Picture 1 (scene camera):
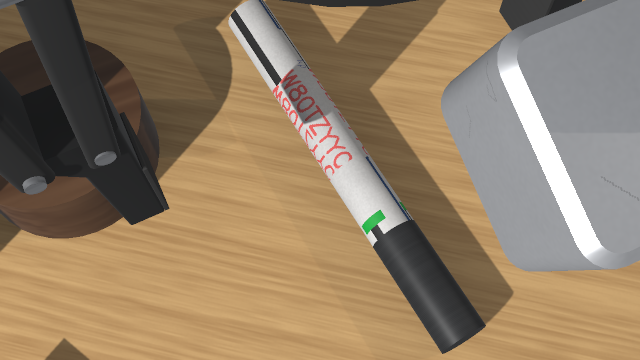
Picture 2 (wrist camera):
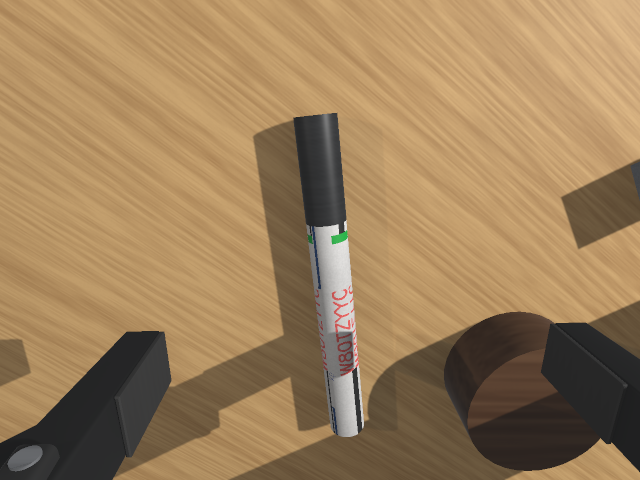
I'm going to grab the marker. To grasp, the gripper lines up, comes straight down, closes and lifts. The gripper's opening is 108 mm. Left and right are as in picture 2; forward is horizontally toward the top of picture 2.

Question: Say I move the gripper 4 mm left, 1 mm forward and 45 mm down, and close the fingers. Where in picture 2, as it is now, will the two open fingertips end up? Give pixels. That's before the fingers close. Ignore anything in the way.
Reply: [198, 286] and [471, 281]

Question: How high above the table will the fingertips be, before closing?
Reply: 16 mm

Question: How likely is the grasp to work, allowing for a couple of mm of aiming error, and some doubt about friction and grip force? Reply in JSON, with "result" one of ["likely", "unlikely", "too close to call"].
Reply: {"result": "unlikely"}

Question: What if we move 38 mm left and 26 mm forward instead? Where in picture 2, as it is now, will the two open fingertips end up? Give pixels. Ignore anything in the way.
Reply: [8, 273] and [421, 267]

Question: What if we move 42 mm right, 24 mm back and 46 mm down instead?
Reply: [316, 338] and [569, 333]

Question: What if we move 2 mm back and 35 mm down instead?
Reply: [201, 304] and [489, 299]
